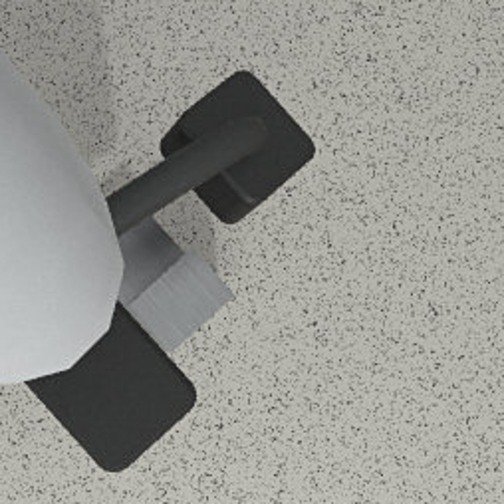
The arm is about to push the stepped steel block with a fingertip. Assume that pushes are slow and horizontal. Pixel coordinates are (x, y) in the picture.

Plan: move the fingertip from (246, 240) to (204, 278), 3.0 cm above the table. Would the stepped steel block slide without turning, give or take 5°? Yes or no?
No
